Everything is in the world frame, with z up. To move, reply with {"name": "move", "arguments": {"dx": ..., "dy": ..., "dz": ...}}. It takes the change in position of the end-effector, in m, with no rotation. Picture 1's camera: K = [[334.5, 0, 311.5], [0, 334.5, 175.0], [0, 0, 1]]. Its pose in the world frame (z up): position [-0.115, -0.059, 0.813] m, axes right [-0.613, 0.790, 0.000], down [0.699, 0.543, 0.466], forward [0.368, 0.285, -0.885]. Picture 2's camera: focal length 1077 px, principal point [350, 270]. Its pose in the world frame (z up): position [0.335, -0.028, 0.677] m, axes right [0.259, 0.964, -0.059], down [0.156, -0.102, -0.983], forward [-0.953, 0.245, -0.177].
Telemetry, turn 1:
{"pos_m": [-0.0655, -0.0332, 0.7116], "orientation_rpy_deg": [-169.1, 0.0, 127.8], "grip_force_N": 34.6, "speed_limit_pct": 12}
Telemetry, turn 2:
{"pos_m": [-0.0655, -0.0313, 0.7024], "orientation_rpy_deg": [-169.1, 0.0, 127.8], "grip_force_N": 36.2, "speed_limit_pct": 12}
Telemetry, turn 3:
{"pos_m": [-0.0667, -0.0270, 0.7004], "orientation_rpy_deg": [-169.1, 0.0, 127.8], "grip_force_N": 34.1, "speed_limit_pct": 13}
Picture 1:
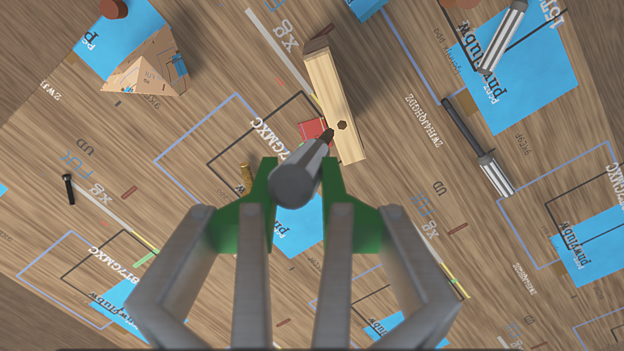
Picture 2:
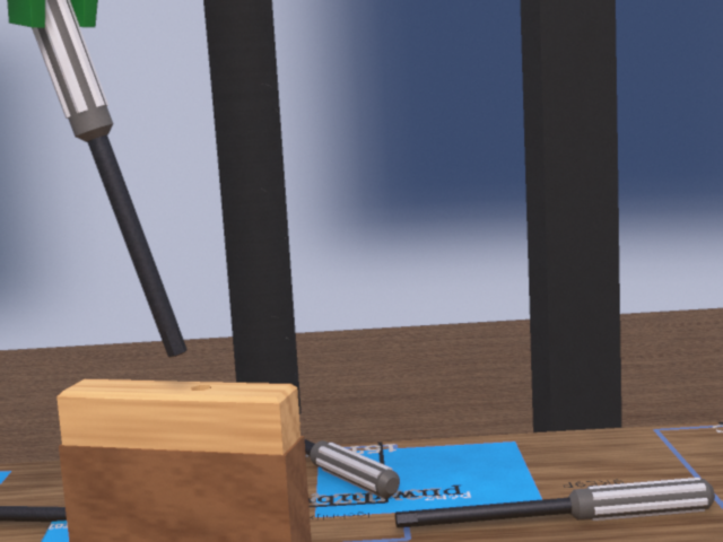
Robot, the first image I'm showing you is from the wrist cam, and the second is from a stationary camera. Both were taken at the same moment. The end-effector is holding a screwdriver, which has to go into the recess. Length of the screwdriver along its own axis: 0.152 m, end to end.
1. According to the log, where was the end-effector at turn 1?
[-0.0655, -0.0332, 0.7116]
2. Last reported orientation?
[-169.1, 0.0, 127.8]
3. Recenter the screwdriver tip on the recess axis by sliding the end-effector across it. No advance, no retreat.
{"name": "move", "arguments": {"dx": -0.0066, "dy": 0.0079, "dz": 0.0000}}
